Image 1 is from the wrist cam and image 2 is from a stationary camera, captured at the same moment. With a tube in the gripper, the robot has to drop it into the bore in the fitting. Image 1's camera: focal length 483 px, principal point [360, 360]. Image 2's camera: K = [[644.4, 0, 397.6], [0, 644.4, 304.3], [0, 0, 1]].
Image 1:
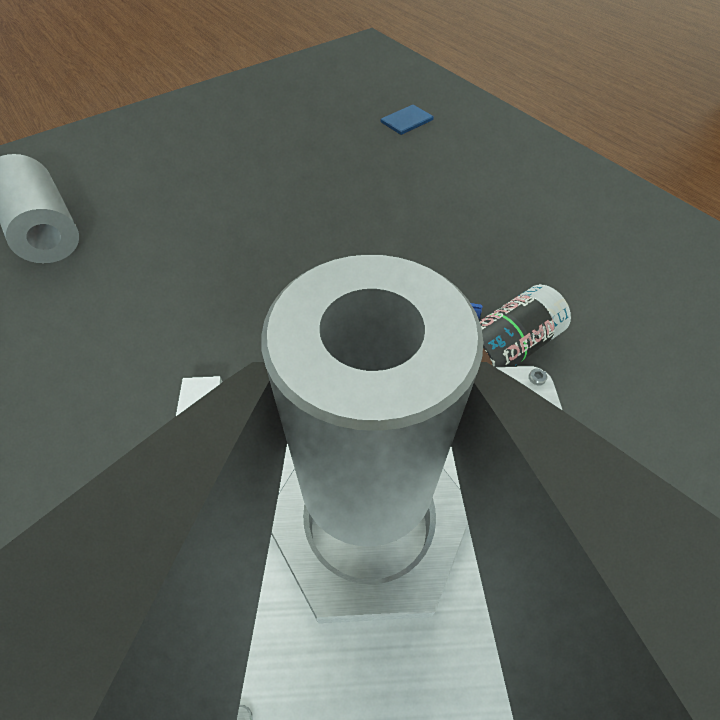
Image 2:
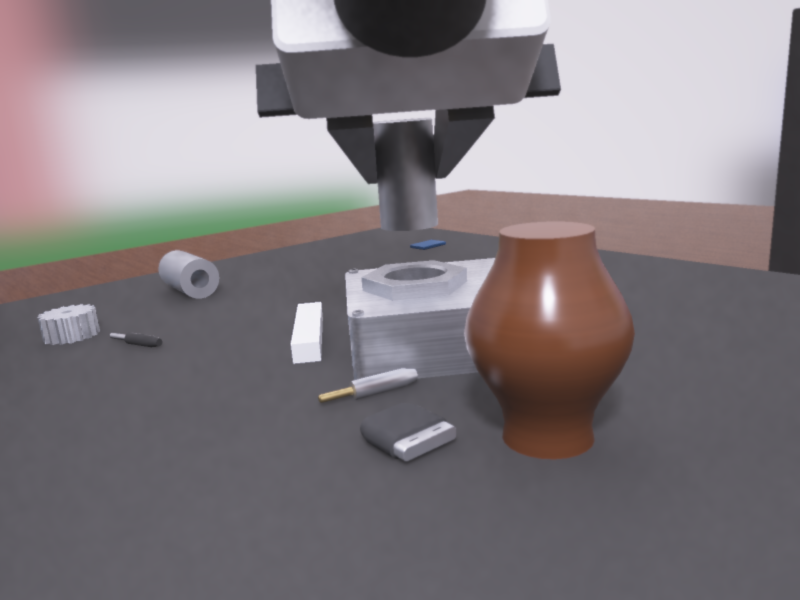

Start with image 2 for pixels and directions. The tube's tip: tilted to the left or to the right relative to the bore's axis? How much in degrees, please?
0 deg
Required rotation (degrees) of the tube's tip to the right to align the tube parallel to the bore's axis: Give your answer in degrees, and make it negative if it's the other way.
0
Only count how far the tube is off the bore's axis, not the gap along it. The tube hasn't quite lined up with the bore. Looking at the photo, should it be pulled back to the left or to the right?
It should be pulled back to the right.
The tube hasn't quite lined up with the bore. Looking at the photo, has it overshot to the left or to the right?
It has overshot to the left.
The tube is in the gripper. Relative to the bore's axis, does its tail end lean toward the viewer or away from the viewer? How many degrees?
0 deg
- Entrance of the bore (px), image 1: [369, 512]
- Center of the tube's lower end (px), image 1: [367, 477]
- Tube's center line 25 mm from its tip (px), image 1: [368, 432]
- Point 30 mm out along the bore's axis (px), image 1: [371, 474]
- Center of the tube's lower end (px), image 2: [409, 225]
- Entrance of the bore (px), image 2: [414, 272]
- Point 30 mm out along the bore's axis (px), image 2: [411, 222]
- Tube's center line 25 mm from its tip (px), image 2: [406, 182]
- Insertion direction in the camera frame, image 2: [0.07, 0.96, 0.28]
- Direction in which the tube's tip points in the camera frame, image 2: [0.07, 0.96, 0.28]
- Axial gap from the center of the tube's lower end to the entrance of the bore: 2.79 cm
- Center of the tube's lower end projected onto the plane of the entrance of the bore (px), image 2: [412, 272]
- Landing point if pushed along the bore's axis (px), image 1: [366, 512]
